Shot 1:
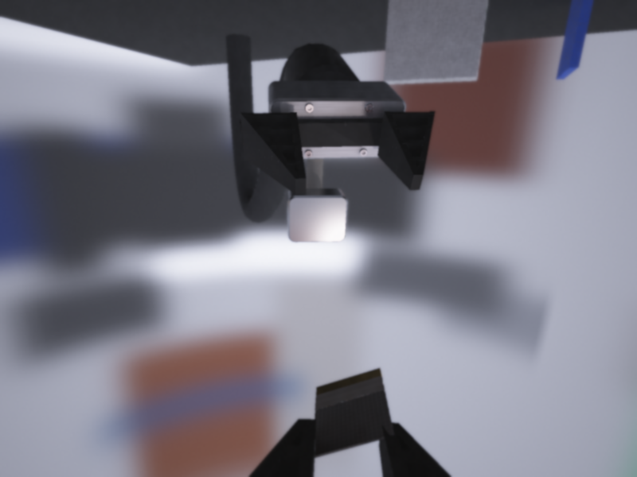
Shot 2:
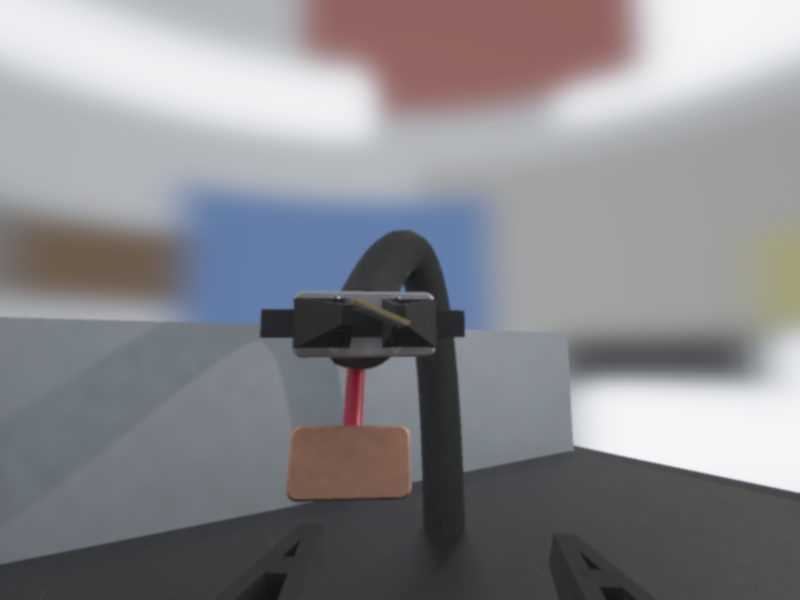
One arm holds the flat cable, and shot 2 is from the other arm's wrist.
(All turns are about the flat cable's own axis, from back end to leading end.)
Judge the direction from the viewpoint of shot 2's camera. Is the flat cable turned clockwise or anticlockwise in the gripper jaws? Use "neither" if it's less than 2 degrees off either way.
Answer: clockwise
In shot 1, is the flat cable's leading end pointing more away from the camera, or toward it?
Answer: away
